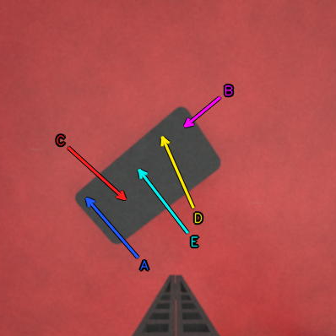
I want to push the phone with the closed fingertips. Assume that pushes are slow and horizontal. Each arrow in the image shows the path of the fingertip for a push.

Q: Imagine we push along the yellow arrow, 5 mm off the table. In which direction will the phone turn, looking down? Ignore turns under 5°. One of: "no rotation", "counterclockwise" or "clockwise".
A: counterclockwise
